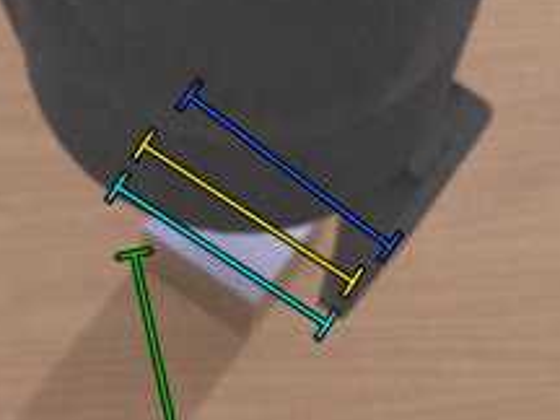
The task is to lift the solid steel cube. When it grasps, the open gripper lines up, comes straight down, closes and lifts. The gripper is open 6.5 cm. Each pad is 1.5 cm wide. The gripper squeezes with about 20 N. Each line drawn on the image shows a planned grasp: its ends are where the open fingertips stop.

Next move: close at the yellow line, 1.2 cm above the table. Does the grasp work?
Yes.
